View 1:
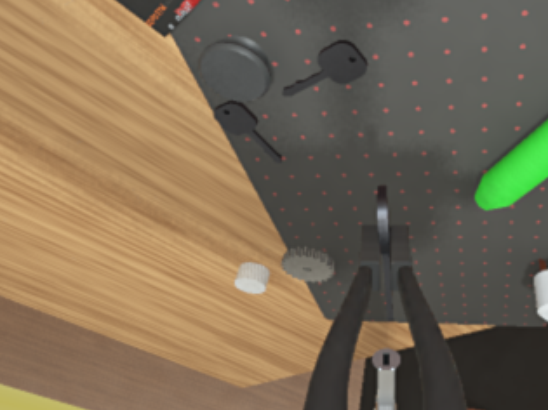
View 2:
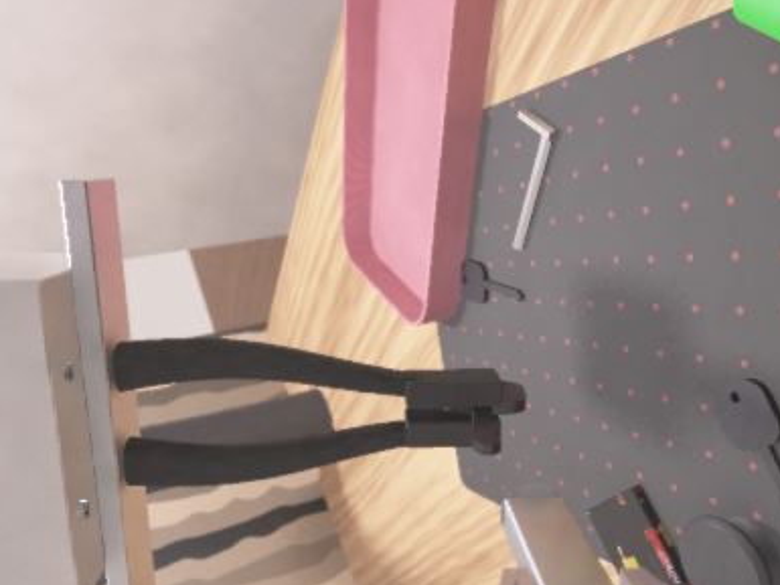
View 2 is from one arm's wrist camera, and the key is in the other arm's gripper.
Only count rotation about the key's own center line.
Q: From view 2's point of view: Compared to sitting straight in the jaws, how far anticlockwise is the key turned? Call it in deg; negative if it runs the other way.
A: 0
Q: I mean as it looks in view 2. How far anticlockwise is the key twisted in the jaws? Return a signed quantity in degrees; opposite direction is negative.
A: 0
